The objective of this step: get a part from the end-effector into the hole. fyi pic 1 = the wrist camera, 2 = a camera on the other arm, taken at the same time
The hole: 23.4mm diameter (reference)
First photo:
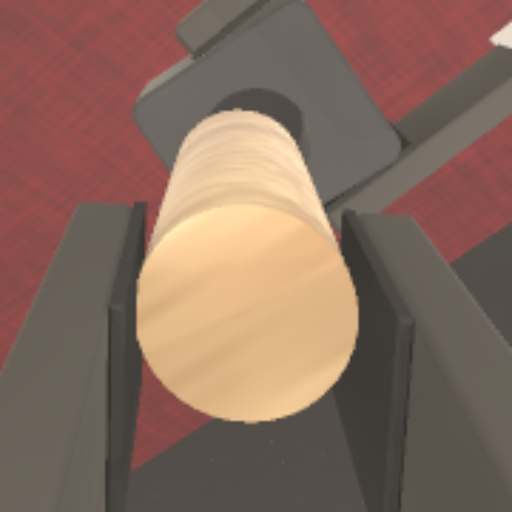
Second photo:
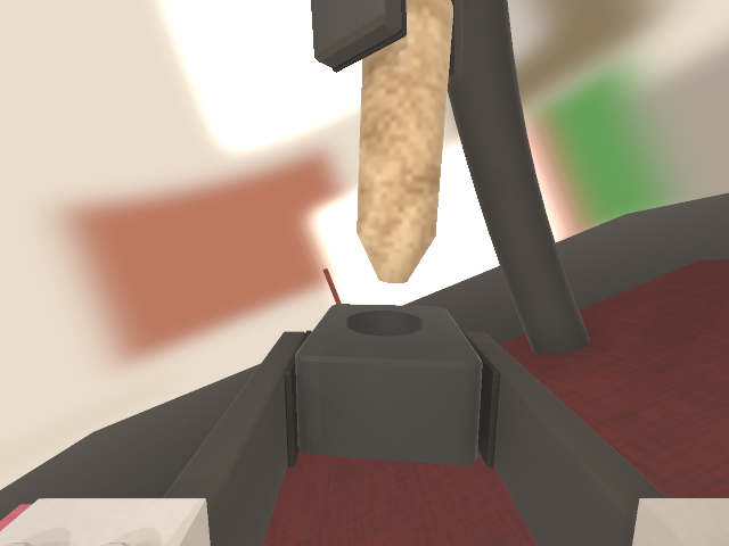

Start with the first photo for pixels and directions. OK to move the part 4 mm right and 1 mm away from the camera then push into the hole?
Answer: Not yet. Swing the part's rear end 3° away from the camera, pivoting on its leading end. Then make that move, and guide it straight in.

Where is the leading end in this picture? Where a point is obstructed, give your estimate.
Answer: (238, 155)

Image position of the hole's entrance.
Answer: (256, 141)

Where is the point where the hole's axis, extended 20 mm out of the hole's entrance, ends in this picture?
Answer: (259, 169)

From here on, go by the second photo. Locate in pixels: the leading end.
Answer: (393, 280)

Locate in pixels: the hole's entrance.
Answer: (384, 321)

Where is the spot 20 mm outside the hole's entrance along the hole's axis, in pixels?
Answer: (384, 254)

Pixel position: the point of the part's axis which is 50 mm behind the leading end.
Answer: (403, 101)

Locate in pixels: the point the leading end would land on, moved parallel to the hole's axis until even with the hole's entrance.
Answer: (392, 318)

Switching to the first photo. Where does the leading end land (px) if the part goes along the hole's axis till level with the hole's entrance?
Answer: (238, 139)

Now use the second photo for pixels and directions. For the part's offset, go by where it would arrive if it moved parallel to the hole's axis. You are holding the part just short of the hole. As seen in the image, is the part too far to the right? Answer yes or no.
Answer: Yes

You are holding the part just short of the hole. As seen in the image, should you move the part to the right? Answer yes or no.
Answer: No

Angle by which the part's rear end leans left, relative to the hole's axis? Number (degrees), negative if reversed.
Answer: -2
